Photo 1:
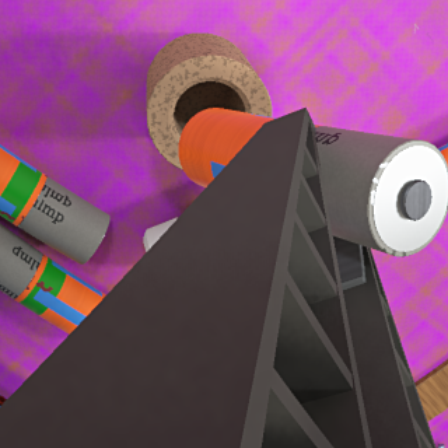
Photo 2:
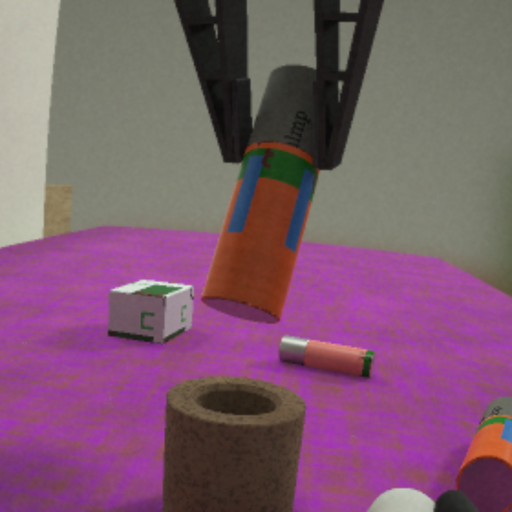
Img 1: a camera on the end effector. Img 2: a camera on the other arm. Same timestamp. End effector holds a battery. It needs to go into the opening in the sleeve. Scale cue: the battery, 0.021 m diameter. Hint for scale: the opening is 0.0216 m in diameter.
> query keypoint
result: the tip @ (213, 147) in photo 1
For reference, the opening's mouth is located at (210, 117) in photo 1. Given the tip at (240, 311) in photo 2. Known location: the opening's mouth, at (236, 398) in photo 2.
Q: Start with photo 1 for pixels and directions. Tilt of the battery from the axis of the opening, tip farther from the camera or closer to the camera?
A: Farther
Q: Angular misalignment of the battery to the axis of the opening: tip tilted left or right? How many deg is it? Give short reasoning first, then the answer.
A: Tip at (213, 147)
50 mm back along its center line: (339, 181)
If it were straight, that would be at (244, 240)
The difference has a component of 110.8 px right
At about 5.22 px/mm, that's 110.8 / 5.22 = 21.2 mm
Its rear end leans asin(21.2 / 50) = 25° that way, so its tip points left
Answer: 25° left
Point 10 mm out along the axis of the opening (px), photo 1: (214, 128)
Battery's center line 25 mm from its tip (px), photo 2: (265, 222)
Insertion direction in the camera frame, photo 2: [-0.08, 0.95, 0.31]
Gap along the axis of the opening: 23.9 mm
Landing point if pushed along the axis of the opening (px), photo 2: (232, 399)
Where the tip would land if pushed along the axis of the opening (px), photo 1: (205, 119)
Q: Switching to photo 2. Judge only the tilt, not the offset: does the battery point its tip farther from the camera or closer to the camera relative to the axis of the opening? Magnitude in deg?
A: 23° closer
